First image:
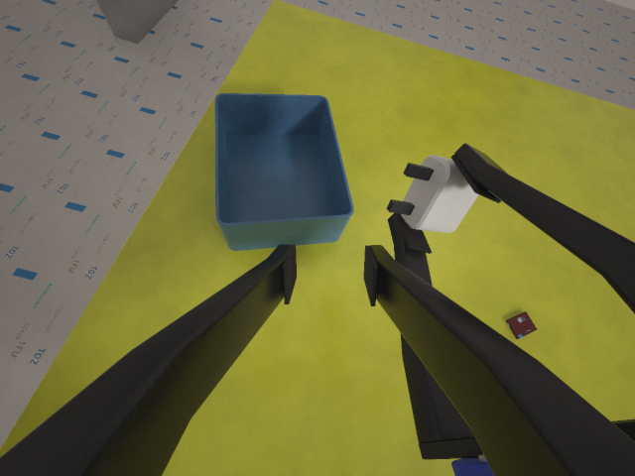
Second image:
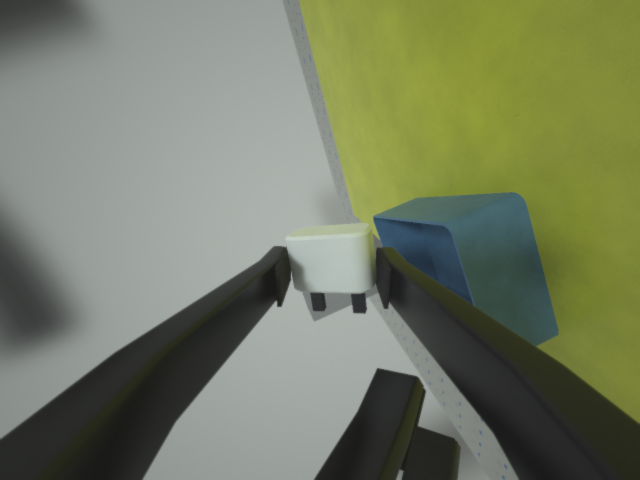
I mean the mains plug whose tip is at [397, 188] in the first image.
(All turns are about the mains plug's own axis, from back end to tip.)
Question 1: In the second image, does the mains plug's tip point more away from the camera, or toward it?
away

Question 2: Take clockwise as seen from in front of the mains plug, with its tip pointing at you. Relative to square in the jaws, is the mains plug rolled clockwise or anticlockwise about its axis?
anticlockwise

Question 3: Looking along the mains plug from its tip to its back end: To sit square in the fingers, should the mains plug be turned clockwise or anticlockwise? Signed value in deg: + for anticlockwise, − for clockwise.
-17.0

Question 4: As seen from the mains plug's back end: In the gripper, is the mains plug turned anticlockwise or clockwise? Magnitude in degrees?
clockwise, 17.0 degrees

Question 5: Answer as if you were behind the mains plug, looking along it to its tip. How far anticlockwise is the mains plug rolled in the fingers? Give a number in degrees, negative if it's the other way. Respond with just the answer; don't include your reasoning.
-17.0
